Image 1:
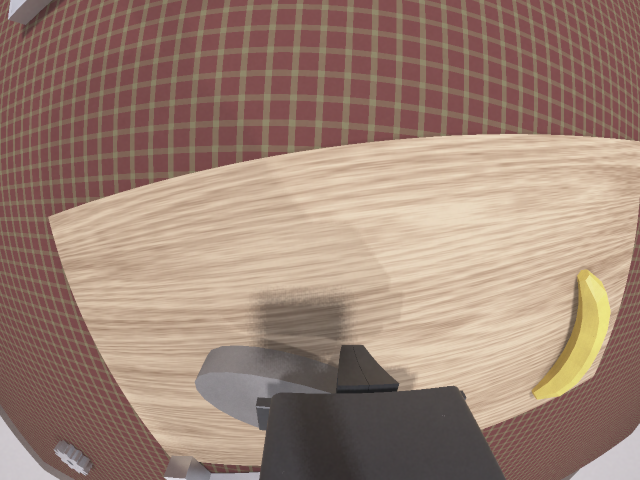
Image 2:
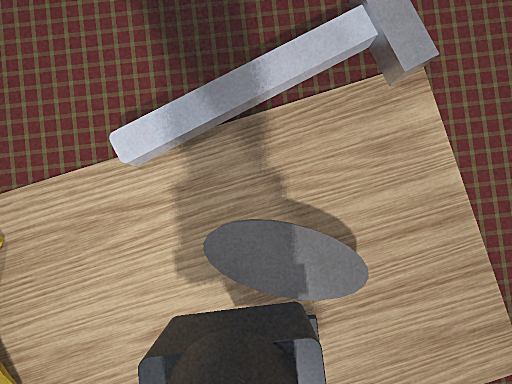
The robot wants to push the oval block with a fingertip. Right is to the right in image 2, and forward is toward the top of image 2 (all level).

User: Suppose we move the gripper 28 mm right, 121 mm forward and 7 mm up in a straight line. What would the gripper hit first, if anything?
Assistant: The oval block
